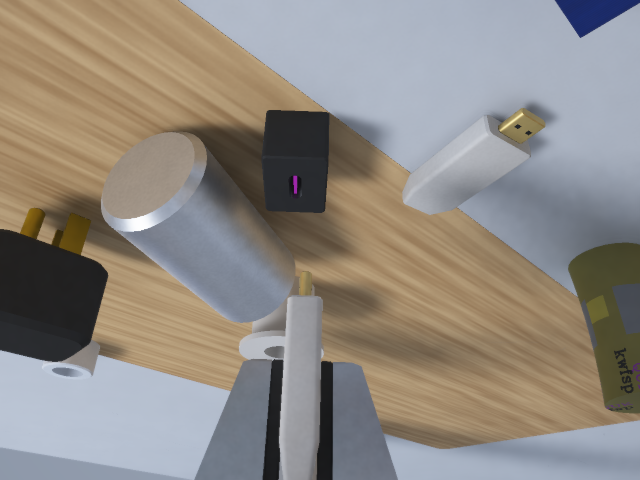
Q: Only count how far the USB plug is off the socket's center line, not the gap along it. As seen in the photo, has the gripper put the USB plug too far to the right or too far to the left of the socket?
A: It has put it too far to the right.
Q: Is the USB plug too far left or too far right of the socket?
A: right
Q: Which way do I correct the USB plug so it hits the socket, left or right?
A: left
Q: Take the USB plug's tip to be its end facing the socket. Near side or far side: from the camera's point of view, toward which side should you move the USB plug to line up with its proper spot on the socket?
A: Far side
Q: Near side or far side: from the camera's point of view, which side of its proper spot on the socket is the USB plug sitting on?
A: Near side
